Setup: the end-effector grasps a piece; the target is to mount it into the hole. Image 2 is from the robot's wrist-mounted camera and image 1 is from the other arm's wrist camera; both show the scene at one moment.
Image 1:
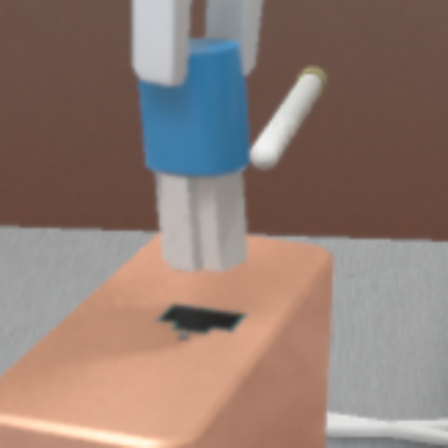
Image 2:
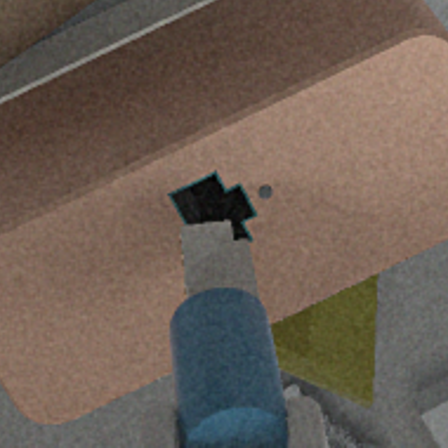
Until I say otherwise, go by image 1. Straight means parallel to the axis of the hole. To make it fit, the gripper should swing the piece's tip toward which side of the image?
Left
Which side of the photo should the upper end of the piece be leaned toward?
The right.
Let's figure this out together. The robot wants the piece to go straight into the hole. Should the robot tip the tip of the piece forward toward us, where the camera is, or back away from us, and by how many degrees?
Back away from us, 4 degrees.
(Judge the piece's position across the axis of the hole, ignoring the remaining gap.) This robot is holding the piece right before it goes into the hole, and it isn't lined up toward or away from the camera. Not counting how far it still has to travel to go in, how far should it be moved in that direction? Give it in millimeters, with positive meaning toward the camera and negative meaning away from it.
+1.4 mm
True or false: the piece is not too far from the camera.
False
